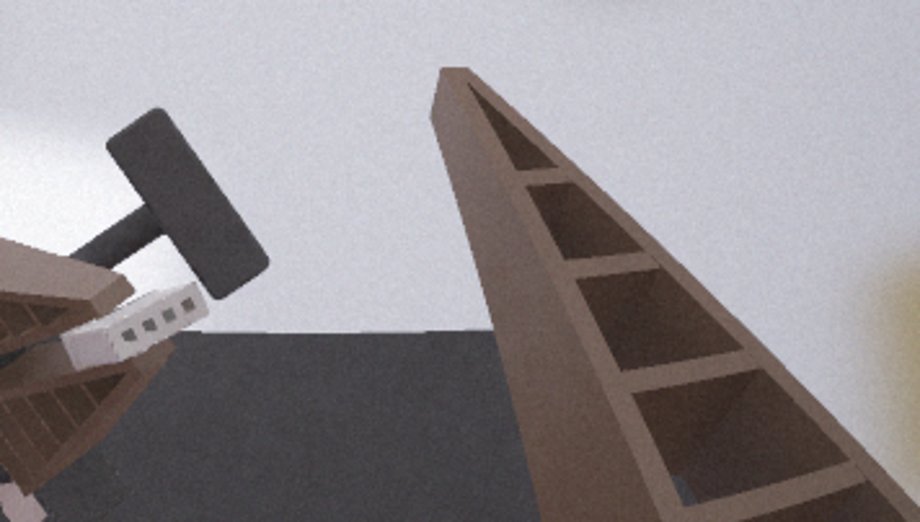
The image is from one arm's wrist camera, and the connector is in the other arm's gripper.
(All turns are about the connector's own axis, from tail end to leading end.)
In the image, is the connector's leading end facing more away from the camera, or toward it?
toward
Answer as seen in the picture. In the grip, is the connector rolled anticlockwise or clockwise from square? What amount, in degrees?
10 deg clockwise
